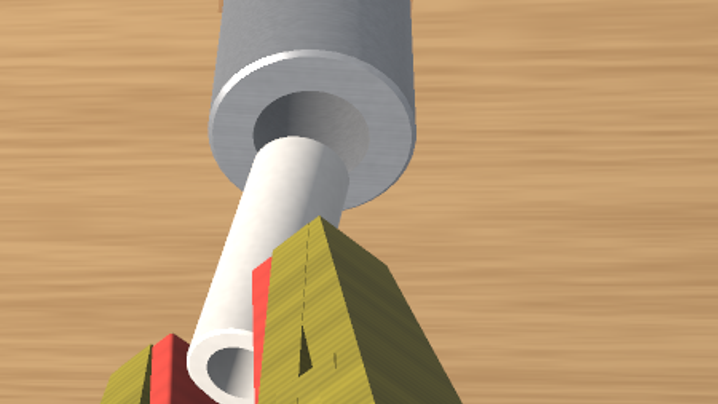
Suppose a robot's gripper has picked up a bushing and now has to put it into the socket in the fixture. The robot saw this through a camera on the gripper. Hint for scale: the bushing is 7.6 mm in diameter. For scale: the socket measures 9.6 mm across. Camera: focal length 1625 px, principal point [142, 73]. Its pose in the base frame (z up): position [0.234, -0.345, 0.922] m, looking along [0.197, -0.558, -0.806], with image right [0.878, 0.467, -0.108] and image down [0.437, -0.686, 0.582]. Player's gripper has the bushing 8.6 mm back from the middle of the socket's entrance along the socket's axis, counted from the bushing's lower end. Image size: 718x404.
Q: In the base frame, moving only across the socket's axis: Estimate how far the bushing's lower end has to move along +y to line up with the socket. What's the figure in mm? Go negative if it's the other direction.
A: -2.2

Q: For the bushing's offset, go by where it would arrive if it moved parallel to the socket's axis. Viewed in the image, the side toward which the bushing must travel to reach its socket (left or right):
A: Right

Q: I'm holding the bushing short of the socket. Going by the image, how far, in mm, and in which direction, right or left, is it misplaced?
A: 0.7 mm, left

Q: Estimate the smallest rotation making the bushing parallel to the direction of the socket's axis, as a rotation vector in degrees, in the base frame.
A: [-4, 8, 0]

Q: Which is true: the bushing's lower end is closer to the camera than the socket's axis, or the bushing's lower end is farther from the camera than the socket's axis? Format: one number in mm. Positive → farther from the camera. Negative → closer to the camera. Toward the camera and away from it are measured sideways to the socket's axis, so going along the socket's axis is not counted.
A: -2.9

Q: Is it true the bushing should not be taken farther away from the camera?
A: No
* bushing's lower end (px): [300, 176]
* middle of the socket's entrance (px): [311, 137]
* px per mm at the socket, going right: 12.2
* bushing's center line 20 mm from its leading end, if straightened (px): [291, 364]

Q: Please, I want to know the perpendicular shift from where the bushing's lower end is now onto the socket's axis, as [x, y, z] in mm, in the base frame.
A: [2.0, -2.2, 0.0]
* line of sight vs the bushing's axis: 39 degrees
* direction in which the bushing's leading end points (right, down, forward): [0.26, -0.56, 0.79]
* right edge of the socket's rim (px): [369, 140]
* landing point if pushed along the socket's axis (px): [303, 109]
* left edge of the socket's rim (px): [253, 135]

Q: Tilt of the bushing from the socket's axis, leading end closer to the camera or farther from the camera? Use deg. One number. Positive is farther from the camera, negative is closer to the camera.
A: 1
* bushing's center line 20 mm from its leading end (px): [245, 356]
